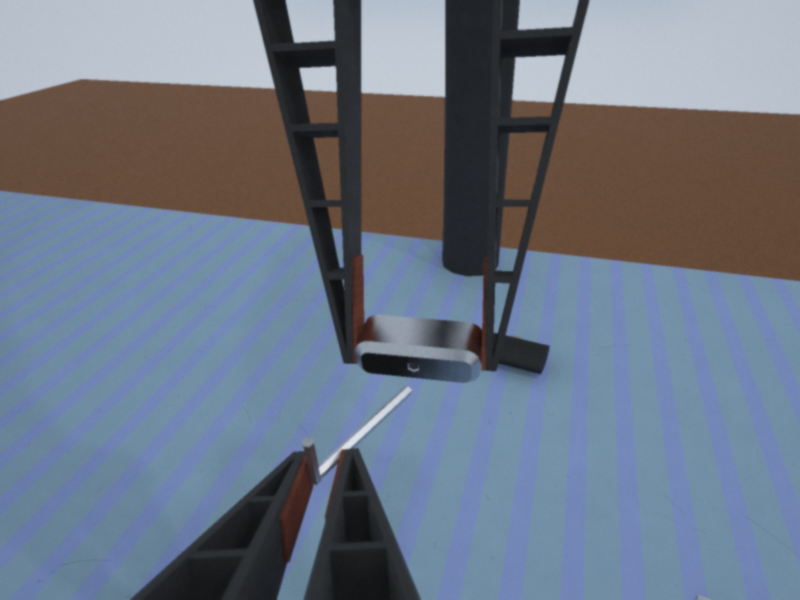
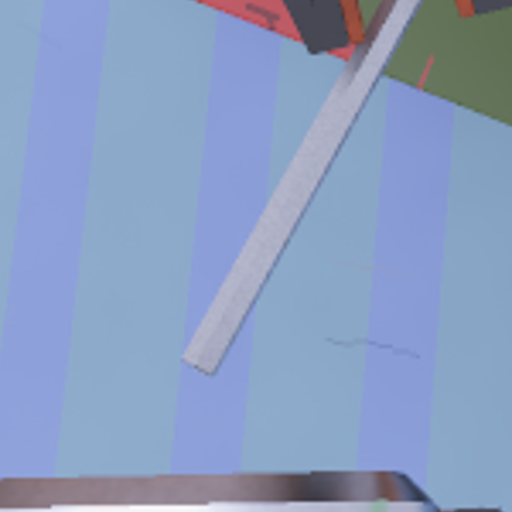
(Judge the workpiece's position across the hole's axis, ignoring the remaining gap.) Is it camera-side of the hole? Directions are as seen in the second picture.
No.
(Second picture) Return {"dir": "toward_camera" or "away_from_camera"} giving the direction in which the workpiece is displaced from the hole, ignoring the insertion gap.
{"dir": "away_from_camera"}
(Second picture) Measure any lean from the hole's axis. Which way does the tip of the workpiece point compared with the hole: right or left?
Left
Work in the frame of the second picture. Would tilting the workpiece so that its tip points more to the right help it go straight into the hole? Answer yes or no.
yes
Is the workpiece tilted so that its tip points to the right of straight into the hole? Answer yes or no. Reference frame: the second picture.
no
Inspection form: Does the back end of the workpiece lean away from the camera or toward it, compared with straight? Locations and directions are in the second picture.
The back end leans 7° toward the camera.
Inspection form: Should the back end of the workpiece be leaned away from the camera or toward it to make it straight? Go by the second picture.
The back end should be leaned 7° away from the camera.
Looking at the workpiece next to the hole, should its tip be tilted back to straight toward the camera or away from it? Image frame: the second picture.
Its tip should be tilted back toward the camera.
